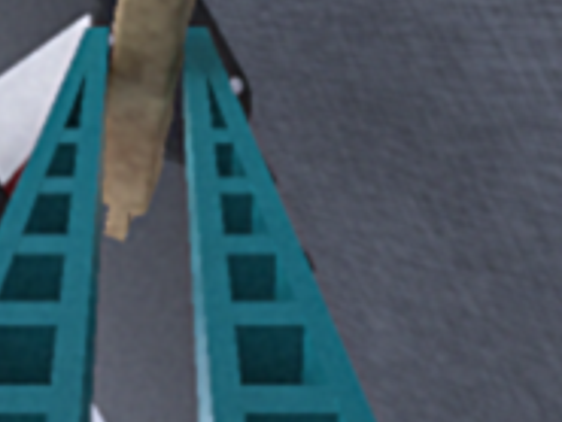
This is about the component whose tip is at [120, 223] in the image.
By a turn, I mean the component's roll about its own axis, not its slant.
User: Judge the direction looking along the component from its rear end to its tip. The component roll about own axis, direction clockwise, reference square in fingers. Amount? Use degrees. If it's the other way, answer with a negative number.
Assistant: 18
